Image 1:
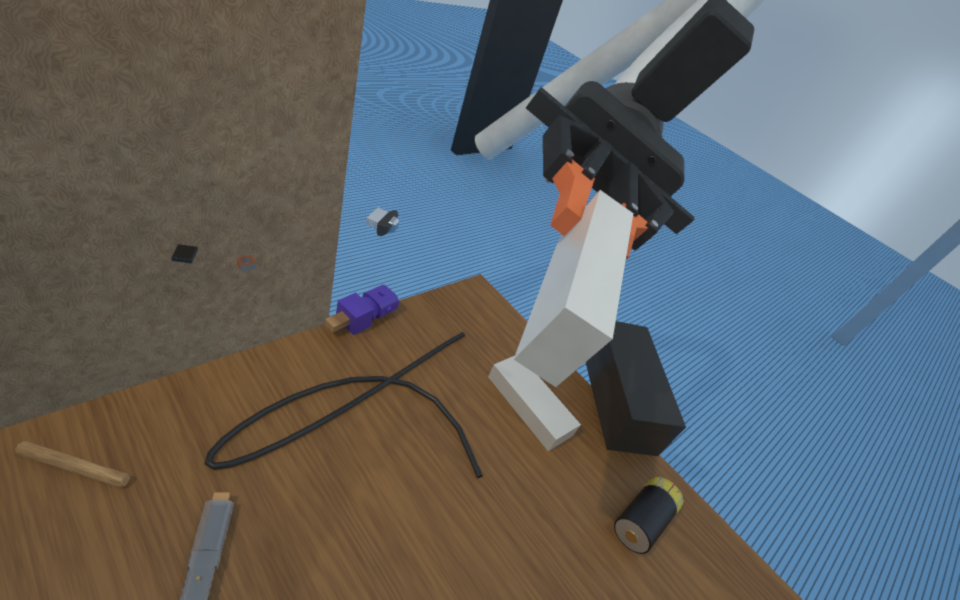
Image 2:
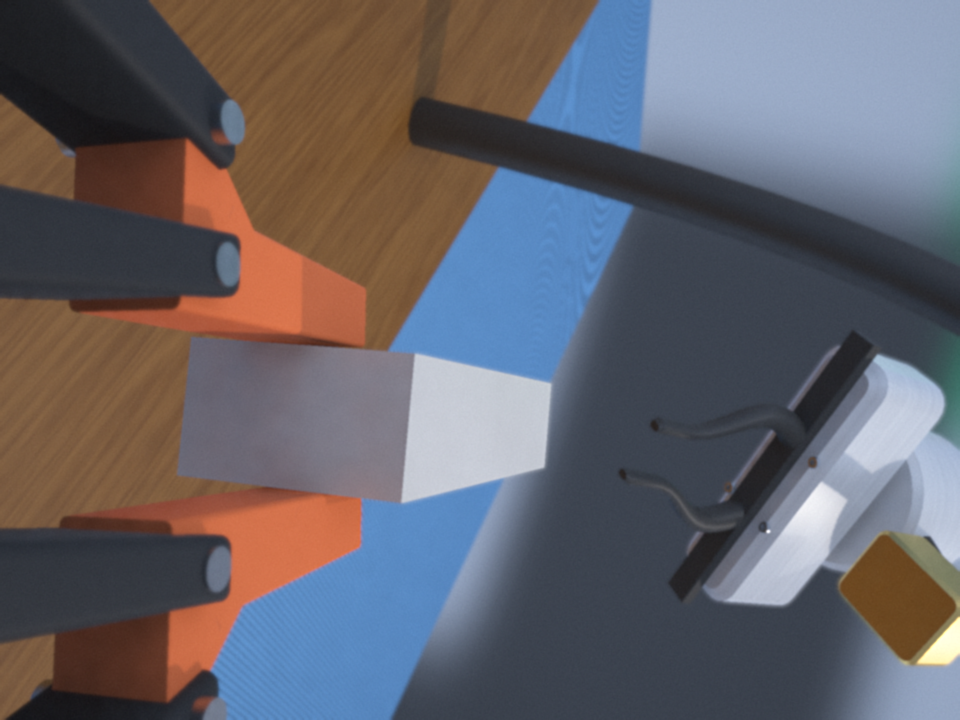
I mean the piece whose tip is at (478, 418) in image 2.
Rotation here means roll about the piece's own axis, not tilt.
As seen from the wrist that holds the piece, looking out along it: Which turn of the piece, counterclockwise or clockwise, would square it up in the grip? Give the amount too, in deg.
4° counterclockwise
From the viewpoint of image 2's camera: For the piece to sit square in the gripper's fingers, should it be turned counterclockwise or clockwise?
counterclockwise
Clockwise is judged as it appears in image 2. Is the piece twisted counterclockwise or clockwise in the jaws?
clockwise
